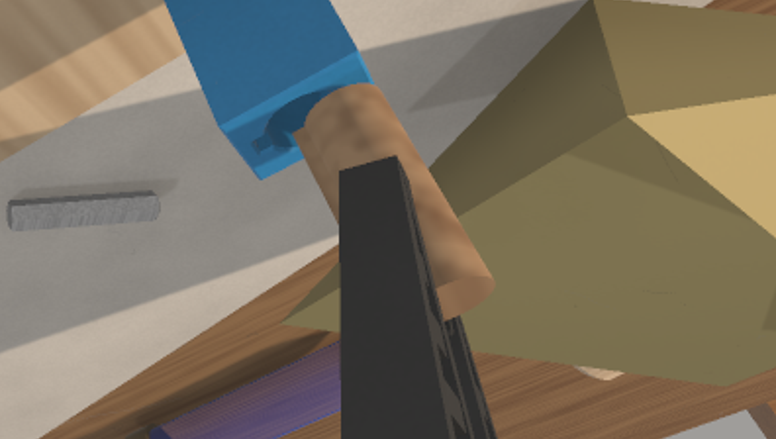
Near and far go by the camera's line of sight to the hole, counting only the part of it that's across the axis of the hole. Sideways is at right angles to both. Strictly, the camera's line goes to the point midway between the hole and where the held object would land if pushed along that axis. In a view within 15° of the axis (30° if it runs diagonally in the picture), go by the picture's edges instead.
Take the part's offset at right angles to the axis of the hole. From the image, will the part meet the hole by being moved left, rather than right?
Yes
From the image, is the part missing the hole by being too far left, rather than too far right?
No
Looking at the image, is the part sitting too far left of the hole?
No
